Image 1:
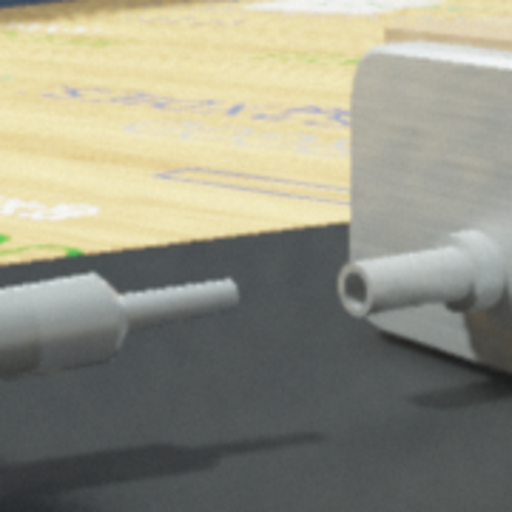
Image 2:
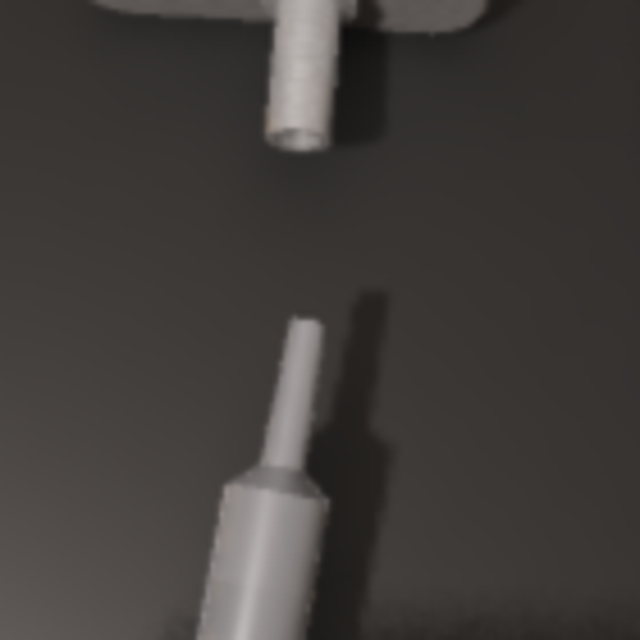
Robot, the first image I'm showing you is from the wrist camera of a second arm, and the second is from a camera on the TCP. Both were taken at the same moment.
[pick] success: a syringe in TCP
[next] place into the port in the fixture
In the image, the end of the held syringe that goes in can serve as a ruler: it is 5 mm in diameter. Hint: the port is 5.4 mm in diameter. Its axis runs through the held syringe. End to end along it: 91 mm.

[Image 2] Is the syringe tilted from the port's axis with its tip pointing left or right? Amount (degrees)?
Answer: Right, 5.4°

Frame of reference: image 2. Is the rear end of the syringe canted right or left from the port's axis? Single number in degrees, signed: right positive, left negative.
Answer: -5.4

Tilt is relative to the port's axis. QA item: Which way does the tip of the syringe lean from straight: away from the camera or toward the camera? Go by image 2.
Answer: The tip leans 2.7° toward the camera.

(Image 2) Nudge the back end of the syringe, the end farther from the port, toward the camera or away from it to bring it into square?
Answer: Toward the camera

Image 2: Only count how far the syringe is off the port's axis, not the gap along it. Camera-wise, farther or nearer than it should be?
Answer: Nearer

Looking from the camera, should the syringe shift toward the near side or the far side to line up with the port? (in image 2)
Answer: Far side
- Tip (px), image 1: [231, 295]
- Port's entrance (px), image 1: [355, 289]
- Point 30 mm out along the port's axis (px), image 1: [177, 318]
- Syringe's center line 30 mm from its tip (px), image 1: [30, 330]
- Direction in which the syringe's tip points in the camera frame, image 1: [0.95, -0.14, 0.29]
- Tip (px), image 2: [308, 323]
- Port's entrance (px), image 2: [298, 140]
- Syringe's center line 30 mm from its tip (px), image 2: [261, 582]
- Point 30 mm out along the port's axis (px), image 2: [277, 384]
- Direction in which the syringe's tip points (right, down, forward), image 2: [0.18, -0.98, 0.03]
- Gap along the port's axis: 23.2 mm
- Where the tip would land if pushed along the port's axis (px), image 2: [323, 133]
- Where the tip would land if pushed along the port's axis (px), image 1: [368, 273]

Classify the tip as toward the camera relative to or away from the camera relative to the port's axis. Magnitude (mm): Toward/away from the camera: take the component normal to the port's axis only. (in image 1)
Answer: Toward, 3.7 mm

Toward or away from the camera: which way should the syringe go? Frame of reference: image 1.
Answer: Away from the camera
